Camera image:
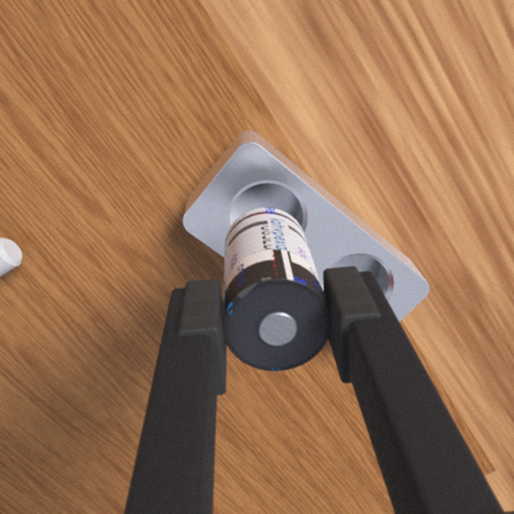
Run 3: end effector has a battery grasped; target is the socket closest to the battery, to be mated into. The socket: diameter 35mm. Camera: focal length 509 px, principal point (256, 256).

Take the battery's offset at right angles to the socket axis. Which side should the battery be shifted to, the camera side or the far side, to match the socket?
The far side, 3.1 mm.
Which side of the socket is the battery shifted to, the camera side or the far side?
The camera side, 3.1 mm.
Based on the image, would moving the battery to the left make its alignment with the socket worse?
Yes
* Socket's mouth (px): (266, 219)
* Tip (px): (265, 245)
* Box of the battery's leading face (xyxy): [224, 207, 304, 280]
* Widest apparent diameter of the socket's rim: 74 px
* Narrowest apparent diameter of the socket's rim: 68 px
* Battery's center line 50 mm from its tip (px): (274, 308)
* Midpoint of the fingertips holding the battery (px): (273, 303)
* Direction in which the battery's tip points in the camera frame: [-0.05, -0.43, 0.90]
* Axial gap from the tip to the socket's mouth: 35.5 mm
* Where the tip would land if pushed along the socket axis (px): (260, 214)
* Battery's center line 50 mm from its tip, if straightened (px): (274, 308)
